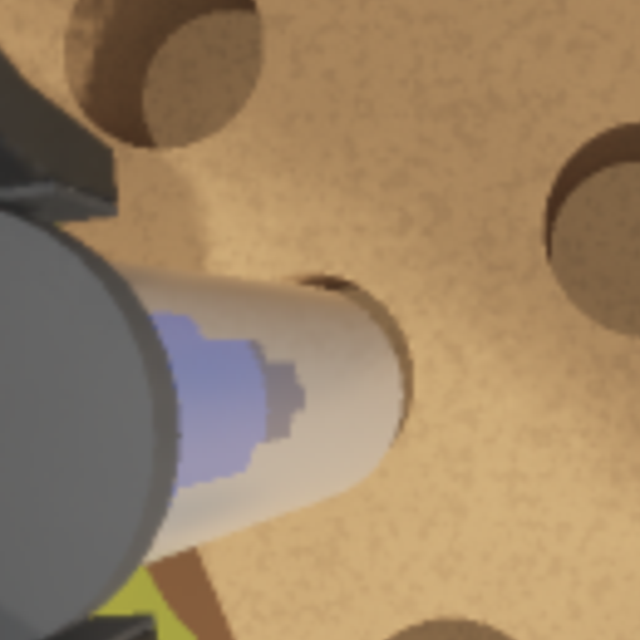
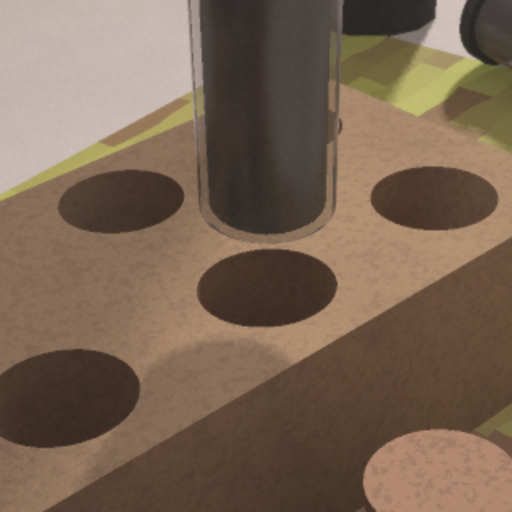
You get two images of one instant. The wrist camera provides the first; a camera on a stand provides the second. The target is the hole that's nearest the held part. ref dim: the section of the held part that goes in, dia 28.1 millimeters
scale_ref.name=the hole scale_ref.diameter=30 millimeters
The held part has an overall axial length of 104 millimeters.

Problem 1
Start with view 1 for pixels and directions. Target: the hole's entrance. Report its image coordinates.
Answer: x=308, y=379
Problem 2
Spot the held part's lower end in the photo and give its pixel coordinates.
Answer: x=297, y=393
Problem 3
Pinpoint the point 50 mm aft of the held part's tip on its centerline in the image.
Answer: x=173, y=407
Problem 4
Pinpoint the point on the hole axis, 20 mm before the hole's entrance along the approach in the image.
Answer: x=283, y=380
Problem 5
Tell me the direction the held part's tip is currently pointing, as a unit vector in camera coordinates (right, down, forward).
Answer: [0.36, -0.08, 0.93]
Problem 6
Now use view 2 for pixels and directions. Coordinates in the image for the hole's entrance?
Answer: x=266, y=286
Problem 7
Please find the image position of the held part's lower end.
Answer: x=267, y=207
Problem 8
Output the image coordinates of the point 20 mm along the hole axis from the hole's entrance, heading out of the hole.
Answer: x=261, y=204
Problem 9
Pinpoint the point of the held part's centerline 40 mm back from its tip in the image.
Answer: x=265, y=25
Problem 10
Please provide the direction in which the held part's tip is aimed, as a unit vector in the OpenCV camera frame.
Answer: [-0.01, 0.73, 0.68]
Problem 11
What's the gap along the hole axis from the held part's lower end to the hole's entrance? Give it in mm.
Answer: 18.1 mm
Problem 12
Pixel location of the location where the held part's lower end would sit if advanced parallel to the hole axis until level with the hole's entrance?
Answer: x=272, y=280
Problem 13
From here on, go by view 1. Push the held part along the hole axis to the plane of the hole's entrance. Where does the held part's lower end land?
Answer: x=319, y=391
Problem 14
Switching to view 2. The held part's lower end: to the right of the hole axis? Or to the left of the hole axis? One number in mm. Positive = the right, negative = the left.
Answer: 1.2
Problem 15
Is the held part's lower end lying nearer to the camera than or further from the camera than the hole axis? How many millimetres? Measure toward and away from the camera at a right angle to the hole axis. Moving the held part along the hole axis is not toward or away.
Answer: further, 2.0 mm
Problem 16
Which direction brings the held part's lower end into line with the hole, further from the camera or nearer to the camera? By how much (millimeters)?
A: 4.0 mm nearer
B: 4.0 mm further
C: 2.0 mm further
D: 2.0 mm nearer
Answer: D
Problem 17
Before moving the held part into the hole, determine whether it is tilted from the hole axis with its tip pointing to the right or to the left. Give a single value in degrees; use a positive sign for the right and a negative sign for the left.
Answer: -2.2
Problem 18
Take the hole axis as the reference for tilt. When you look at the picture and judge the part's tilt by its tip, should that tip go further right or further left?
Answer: The tip should go further right.
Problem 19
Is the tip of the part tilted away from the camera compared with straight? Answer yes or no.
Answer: yes
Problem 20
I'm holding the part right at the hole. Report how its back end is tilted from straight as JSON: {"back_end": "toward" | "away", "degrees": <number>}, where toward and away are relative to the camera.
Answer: {"back_end": "toward", "degrees": 4.6}
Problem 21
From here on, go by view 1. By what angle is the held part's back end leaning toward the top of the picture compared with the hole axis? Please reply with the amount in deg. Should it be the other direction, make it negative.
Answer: -0.9
